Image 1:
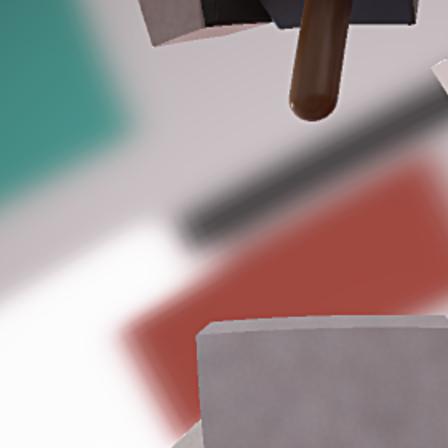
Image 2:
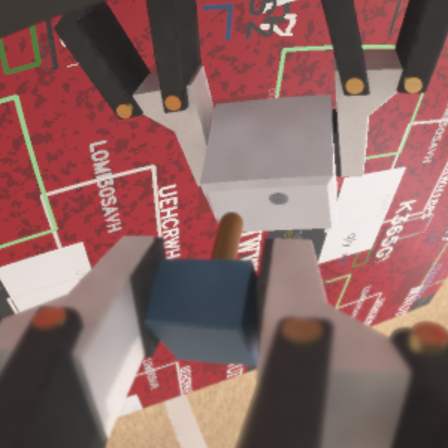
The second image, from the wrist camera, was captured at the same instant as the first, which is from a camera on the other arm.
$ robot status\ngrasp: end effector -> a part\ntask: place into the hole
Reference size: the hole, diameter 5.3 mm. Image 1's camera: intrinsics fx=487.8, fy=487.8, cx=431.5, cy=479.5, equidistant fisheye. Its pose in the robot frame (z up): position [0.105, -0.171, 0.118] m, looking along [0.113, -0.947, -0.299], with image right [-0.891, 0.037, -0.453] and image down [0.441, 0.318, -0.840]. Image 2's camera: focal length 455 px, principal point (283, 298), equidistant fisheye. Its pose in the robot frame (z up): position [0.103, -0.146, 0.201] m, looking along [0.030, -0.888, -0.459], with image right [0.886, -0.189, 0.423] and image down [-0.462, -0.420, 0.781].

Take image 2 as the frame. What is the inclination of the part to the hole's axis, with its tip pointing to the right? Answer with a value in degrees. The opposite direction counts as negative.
4.9
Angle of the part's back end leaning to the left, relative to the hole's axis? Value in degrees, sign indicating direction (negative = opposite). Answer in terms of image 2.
4.9
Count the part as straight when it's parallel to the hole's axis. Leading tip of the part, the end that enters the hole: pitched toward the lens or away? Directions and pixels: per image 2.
Away
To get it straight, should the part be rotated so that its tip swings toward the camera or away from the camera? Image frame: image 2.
Toward the camera
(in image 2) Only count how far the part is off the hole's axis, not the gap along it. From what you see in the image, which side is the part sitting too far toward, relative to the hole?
The left
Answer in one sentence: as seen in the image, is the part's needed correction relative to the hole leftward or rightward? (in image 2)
Its needed correction is rightward.
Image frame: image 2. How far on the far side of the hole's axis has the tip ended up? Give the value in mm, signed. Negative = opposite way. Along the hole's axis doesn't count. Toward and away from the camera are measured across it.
-20.0
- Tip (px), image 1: (310, 120)
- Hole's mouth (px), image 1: (311, 316)
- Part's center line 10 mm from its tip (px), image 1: (322, 37)
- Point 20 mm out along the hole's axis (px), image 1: (313, 181)
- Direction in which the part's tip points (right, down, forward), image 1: [-0.09, 0.92, 0.38]
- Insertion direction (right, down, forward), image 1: [-0.02, 0.95, 0.31]
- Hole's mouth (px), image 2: (278, 199)
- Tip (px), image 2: (233, 214)
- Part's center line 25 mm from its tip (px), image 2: (208, 325)
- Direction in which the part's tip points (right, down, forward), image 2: [0.12, -0.87, 0.47]
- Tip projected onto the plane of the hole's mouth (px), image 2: (242, 143)
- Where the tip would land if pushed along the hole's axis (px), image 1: (304, 312)
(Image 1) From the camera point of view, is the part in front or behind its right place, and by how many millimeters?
In front, 22.3 mm
